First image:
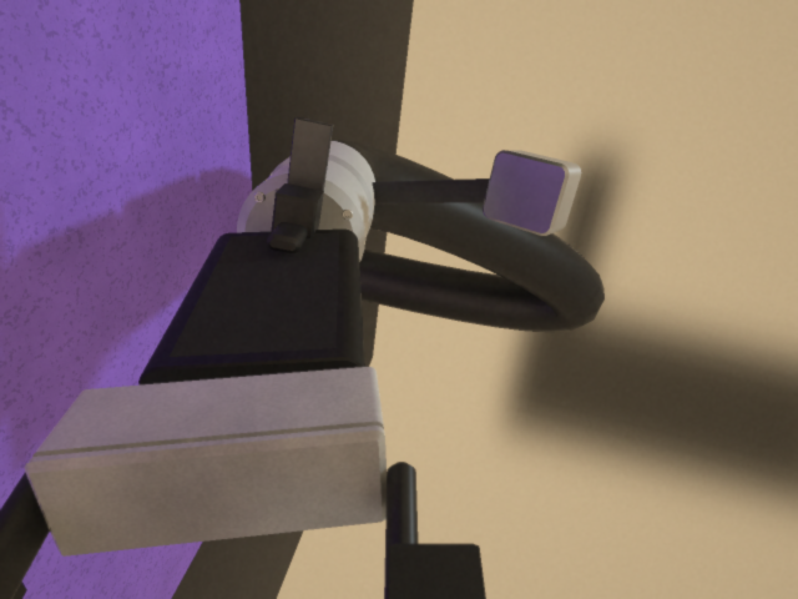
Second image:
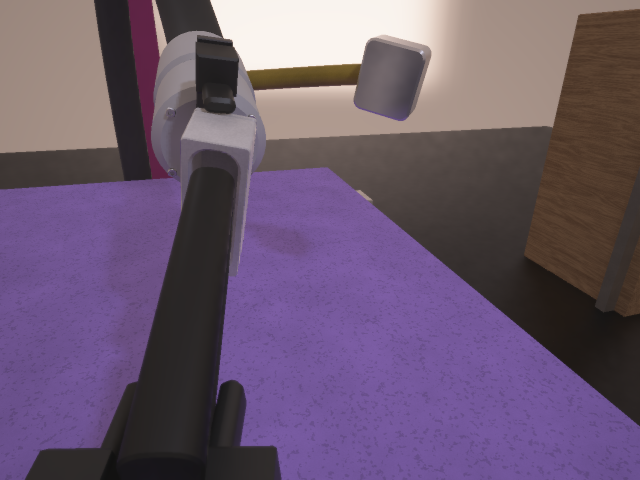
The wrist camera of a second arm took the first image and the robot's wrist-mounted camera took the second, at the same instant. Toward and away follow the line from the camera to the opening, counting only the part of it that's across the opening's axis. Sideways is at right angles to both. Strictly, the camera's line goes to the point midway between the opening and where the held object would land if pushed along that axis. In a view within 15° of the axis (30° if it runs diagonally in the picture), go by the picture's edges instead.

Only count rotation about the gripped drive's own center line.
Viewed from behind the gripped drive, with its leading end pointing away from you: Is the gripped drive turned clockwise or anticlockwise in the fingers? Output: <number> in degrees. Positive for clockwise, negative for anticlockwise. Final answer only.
12
